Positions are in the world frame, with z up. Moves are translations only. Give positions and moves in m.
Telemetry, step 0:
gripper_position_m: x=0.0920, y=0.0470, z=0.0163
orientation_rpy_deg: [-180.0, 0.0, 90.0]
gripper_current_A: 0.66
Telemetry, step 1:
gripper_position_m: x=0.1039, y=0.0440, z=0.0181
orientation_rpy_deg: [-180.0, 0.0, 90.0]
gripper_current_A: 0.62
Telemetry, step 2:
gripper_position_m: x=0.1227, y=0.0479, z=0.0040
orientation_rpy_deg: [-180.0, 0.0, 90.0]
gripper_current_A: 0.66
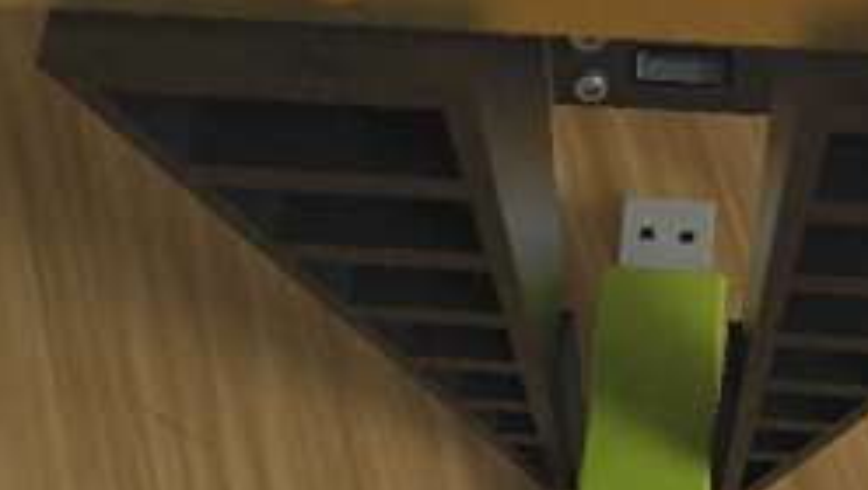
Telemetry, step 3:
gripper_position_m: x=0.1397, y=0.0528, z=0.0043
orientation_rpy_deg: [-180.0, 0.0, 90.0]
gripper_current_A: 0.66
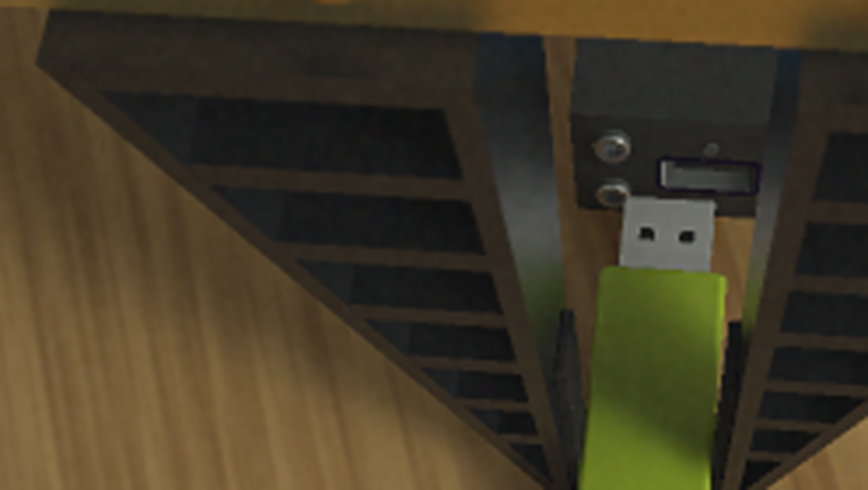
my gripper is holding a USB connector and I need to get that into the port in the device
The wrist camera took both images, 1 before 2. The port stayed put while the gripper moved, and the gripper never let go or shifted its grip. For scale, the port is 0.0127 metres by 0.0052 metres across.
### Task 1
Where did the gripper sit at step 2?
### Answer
x=0.1227, y=0.0479, z=0.0040
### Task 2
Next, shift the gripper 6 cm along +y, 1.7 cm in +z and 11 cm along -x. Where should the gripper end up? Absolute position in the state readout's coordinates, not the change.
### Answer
x=0.0297, y=0.1128, z=0.0213
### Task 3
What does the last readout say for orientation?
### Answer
[-180.0, 0.0, 90.0]
